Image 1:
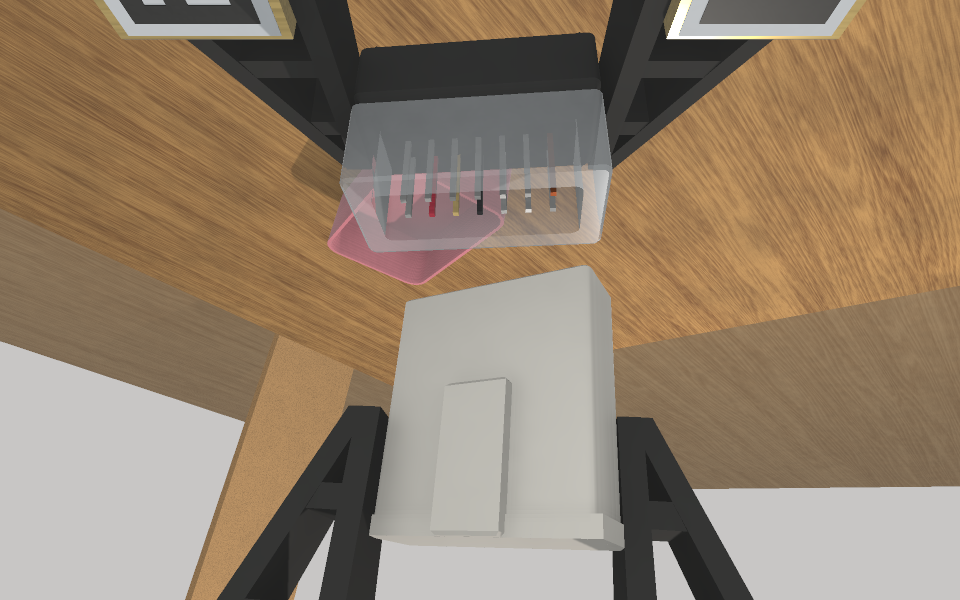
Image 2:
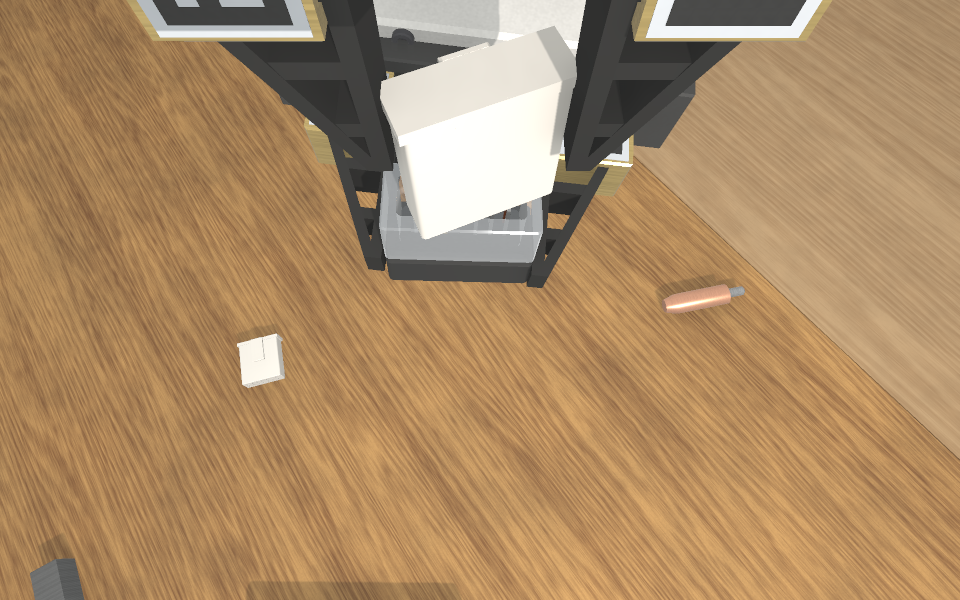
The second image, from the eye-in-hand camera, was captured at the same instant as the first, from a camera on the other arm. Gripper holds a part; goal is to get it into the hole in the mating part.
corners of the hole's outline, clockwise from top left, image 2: [398, 174], [526, 179], [527, 219], [395, 215]
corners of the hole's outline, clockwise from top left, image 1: [369, 196], [584, 186], [579, 232], [387, 241]
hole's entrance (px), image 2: [462, 197]
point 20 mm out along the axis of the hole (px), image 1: [476, 371]
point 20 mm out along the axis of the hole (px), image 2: [466, 126]
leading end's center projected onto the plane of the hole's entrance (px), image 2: [476, 222]
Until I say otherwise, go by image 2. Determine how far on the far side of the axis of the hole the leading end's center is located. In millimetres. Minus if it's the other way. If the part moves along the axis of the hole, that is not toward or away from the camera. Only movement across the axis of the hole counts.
-5.3
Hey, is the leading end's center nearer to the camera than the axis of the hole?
yes
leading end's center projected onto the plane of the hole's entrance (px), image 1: [504, 240]
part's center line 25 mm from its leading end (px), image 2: [479, 91]
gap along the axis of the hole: 8.6 mm
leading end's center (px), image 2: [479, 197]
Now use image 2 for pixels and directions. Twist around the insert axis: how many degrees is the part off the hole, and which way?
23.2°, counterclockwise
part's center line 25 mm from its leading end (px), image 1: [492, 517]
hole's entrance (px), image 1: [478, 215]
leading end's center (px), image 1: [504, 299]
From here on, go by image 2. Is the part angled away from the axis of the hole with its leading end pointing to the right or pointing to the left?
right
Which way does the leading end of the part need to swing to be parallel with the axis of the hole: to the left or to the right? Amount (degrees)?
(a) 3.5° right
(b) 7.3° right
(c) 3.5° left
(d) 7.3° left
c
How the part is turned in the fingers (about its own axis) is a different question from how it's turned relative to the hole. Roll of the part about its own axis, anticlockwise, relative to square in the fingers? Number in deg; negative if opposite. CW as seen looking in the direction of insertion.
23.2
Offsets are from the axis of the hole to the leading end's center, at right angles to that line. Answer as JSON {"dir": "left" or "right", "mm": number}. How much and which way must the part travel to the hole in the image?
{"dir": "left", "mm": 3.1}
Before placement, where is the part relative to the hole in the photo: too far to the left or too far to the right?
It's too far to the right.
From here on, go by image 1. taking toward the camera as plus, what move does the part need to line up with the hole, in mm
+5.3 mm
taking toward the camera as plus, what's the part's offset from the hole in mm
-5.3 mm
